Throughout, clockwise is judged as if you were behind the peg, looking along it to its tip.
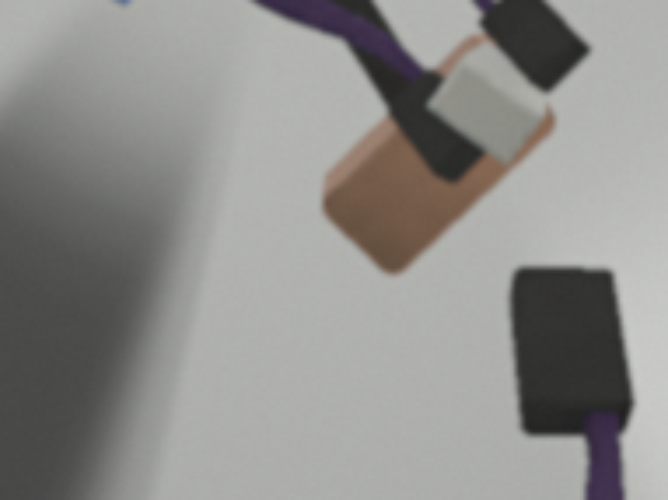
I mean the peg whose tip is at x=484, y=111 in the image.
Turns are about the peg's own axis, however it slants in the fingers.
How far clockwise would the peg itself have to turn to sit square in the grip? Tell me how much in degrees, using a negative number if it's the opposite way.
-10
